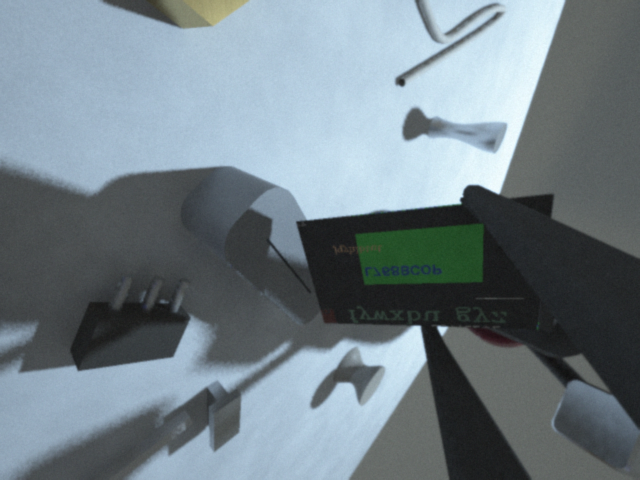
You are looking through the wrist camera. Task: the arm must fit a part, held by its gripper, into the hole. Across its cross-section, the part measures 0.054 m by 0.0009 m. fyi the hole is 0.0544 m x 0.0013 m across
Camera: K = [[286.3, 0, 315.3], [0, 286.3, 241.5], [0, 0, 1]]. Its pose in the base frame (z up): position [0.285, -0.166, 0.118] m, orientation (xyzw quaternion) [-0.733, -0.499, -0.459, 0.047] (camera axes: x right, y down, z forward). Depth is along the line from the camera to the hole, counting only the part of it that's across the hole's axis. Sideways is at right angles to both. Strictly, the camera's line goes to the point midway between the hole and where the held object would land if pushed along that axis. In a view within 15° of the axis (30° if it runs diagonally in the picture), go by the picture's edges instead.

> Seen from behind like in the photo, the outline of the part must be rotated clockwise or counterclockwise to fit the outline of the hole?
counterclockwise

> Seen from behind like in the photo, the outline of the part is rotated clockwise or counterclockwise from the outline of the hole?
clockwise

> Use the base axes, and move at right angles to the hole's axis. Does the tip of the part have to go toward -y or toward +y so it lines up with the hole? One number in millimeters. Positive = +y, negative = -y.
0.2

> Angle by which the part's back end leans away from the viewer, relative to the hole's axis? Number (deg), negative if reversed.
6

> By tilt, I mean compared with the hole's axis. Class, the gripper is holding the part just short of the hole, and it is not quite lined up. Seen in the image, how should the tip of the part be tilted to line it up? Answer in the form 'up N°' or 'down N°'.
up 32°

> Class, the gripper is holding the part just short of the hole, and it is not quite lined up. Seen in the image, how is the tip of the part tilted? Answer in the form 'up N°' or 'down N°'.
down 32°

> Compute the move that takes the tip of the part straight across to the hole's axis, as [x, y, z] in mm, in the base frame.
[4.6, 0.2, 0.0]

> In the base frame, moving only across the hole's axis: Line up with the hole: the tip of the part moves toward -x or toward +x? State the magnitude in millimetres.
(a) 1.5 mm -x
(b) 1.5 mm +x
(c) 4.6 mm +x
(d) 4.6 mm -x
c

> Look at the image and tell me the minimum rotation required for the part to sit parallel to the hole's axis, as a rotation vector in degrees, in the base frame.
[30, 12, 0]

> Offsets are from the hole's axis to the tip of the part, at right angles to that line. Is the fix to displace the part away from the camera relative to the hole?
Yes

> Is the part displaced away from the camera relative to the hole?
No
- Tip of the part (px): [311, 276]
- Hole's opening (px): [292, 269]
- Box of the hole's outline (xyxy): [266, 238, 310, 293]
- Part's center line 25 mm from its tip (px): [366, 274]
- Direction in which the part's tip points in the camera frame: [-0.93, 0.07, 0.35]
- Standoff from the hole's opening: 13.8 mm
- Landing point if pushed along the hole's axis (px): [290, 263]
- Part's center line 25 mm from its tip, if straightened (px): [356, 305]
